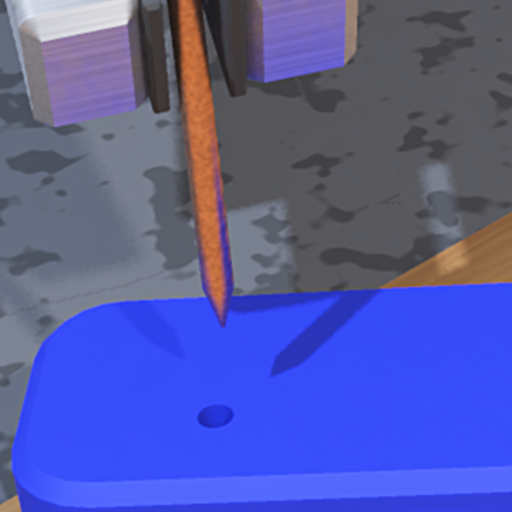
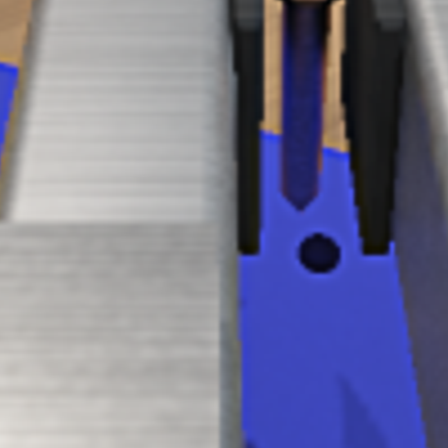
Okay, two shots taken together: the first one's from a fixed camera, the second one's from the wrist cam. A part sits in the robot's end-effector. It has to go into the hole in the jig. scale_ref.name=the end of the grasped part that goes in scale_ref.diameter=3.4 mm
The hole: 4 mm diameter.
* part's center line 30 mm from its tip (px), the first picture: [192, 74]
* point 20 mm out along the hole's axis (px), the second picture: [332, 148]

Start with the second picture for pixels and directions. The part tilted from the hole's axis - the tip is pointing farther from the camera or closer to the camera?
farther
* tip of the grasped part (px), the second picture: [299, 209]
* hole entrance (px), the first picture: [215, 416]
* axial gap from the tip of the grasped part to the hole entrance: 11 mm
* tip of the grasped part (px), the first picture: [223, 326]
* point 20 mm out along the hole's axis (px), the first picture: [192, 267]
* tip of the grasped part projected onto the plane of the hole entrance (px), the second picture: [294, 263]

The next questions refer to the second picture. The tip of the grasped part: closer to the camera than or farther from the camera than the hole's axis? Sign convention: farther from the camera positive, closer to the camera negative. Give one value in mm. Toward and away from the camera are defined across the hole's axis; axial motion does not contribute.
-1

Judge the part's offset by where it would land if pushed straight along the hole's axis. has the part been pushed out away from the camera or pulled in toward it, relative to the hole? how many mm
pulled in toward the camera, 1 mm
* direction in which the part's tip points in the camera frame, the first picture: [0.09, 0.87, 0.49]
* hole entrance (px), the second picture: [319, 253]
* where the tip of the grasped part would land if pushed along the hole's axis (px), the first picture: [234, 405]
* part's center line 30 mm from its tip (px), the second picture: [305, 46]

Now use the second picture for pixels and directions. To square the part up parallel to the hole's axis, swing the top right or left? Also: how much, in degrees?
right, 1°
